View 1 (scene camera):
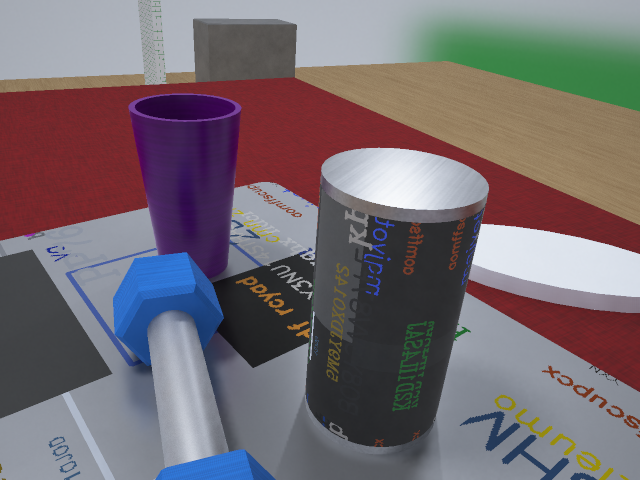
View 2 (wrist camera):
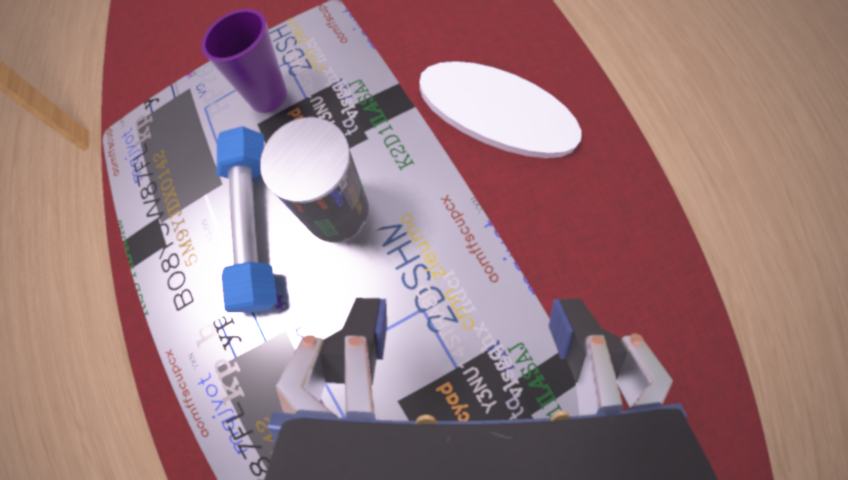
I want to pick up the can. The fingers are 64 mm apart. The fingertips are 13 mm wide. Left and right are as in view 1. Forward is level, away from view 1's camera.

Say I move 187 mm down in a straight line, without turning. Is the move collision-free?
Yes
